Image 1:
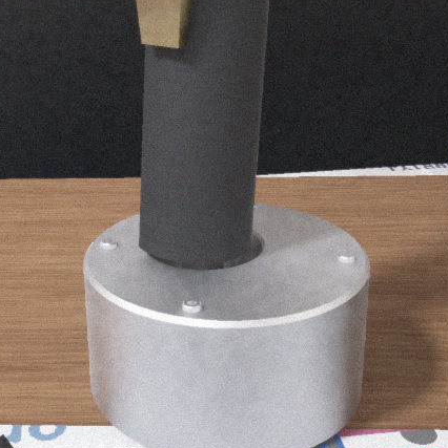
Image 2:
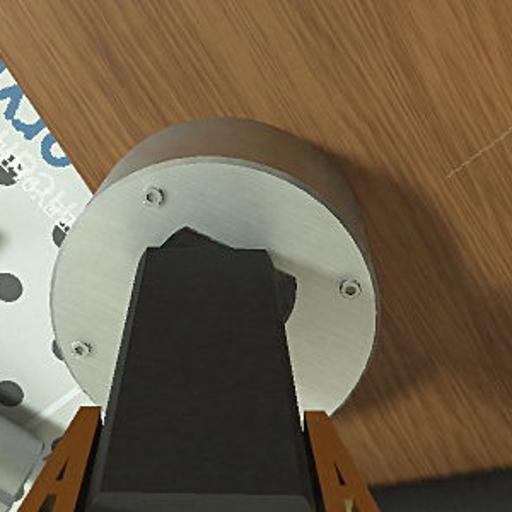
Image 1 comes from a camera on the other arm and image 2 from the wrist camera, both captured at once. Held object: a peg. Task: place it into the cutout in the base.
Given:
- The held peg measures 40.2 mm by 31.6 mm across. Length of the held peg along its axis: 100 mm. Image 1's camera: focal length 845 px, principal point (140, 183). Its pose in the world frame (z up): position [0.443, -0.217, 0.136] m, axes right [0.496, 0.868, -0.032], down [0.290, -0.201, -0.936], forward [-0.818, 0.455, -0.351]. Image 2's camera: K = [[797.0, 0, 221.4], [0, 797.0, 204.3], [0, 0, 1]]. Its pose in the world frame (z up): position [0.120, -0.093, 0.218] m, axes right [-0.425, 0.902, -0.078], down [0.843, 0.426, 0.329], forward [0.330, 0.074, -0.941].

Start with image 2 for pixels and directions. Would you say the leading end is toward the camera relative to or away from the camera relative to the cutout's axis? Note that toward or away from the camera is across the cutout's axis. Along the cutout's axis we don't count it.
Toward
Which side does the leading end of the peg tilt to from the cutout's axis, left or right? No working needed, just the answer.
Left
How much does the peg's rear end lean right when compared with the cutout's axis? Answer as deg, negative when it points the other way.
5.1
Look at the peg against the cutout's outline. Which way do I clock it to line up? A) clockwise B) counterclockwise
A
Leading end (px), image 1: (193, 241)
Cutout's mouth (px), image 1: (203, 243)
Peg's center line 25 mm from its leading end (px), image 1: (196, 172)
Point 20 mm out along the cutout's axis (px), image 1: (203, 190)
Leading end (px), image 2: (205, 285)
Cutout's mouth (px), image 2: (221, 288)
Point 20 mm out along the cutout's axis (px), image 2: (216, 320)
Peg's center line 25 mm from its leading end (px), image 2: (204, 328)
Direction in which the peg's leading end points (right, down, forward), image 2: [-0.01, -0.35, 0.94]
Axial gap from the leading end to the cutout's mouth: 2 mm
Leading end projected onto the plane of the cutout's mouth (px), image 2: (206, 282)
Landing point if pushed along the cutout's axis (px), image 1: (193, 246)
